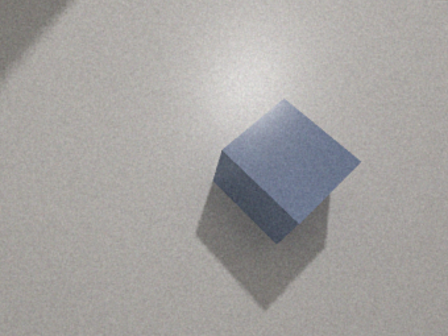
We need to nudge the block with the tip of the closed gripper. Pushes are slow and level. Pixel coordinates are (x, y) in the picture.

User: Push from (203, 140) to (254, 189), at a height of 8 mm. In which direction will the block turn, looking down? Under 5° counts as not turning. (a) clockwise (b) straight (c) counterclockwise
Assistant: c
